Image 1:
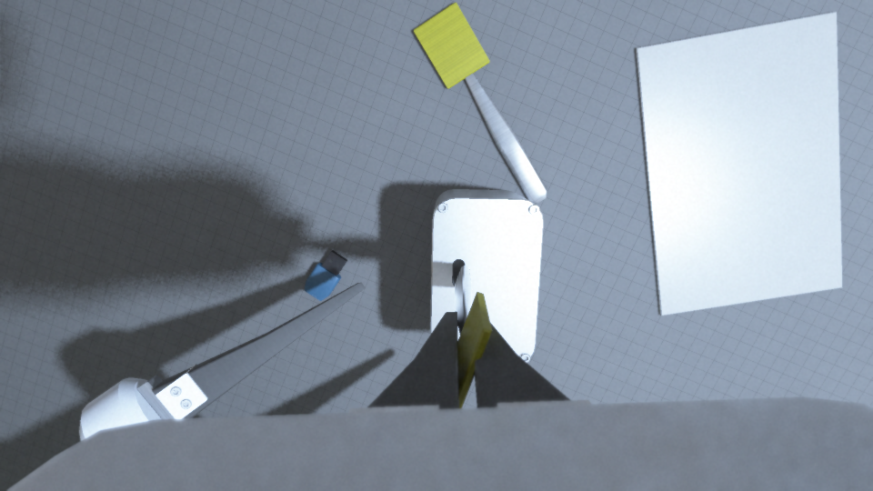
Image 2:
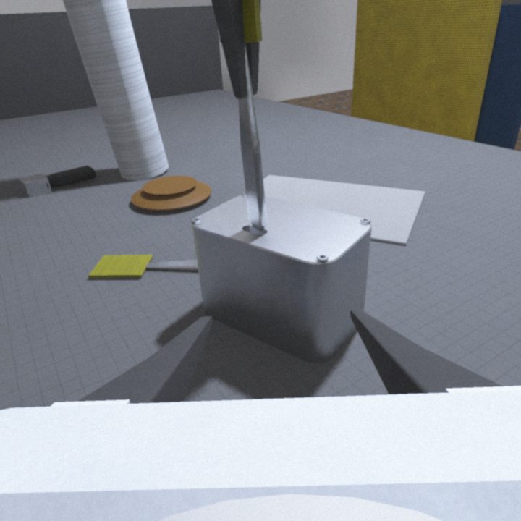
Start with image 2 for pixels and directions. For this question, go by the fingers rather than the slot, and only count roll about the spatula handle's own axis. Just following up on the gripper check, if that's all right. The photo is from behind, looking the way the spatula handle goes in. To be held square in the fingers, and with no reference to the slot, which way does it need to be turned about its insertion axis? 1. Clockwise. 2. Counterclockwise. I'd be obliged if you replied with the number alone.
2
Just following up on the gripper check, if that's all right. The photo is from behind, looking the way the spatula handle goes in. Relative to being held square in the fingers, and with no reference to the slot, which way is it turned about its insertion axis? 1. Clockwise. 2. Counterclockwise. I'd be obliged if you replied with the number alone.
1
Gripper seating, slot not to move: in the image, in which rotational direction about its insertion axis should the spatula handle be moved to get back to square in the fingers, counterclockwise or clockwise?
Counterclockwise
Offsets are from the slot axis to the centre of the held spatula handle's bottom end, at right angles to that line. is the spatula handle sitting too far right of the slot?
yes
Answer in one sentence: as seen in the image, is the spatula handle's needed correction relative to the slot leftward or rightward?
Its needed correction is leftward.
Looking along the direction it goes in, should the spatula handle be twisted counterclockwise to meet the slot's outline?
Yes.
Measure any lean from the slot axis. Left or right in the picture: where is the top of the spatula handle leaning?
Left
